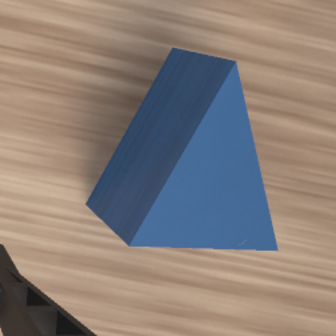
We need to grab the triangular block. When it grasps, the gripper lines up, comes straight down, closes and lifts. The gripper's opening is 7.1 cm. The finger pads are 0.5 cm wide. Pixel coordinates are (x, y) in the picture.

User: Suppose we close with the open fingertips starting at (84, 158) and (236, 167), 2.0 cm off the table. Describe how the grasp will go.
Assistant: It's held firmly, and lifts cleanly.
